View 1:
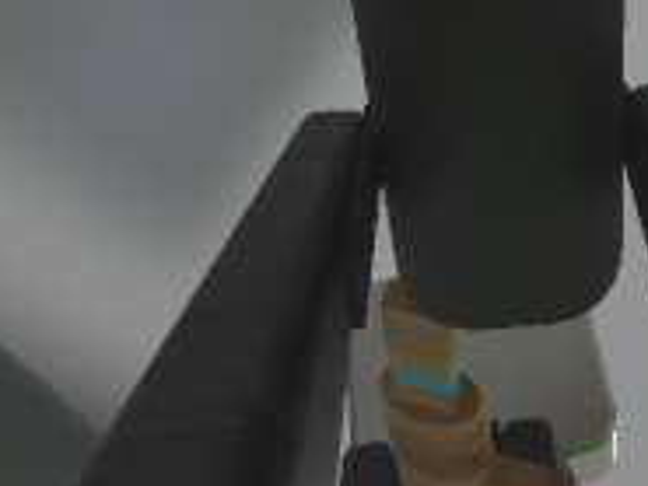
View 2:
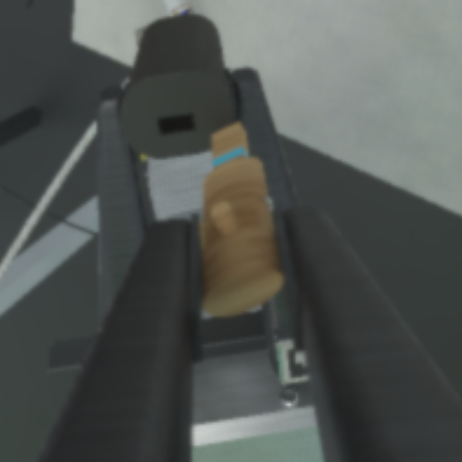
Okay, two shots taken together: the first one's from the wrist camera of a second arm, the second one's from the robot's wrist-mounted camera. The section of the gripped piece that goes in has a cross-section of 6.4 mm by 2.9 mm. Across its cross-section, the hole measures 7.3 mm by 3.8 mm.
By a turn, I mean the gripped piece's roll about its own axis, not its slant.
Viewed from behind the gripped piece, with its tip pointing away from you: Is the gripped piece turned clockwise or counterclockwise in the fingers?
counterclockwise

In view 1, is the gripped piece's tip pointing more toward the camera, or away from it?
toward
